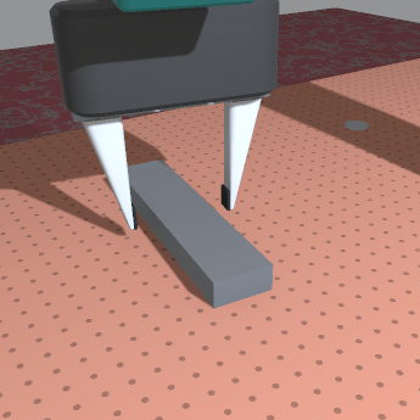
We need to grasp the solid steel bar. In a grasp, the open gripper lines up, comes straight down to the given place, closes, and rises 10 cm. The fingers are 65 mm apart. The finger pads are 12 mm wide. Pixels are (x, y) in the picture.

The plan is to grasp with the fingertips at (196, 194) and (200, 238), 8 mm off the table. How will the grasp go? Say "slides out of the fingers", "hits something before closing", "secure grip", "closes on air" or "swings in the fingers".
hits something before closing
